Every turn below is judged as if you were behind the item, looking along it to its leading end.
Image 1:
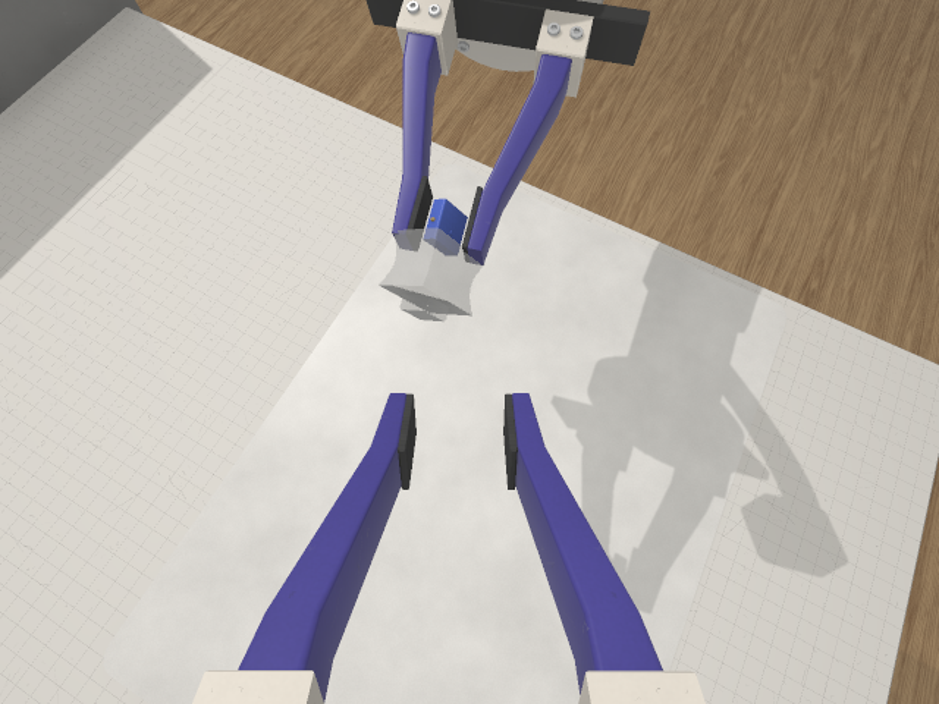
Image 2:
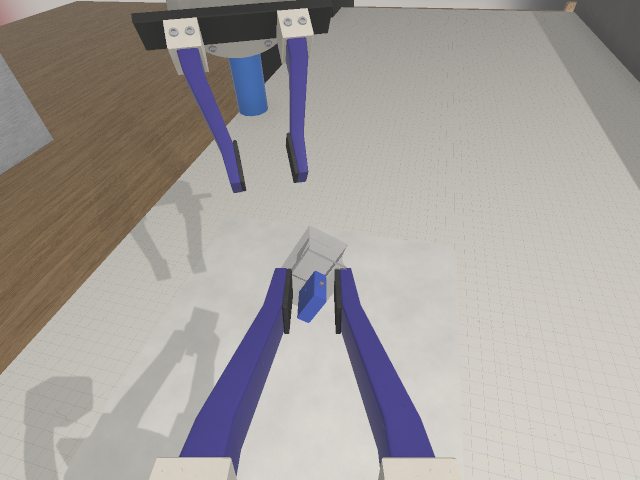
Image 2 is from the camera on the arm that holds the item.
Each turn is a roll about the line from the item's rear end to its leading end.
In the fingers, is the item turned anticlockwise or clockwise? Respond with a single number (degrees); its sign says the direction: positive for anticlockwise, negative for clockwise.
-31
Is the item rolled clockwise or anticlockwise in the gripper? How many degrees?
clockwise, 31°
